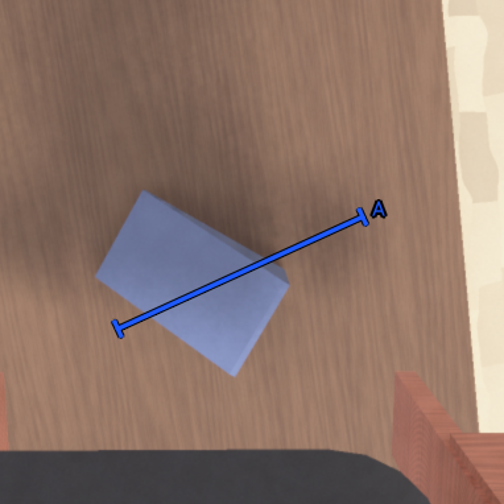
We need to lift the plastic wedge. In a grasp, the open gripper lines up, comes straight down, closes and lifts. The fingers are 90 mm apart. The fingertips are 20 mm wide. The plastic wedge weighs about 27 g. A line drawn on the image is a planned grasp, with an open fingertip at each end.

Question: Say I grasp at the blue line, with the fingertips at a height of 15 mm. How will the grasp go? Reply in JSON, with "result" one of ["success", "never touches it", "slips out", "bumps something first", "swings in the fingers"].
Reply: {"result": "slips out"}
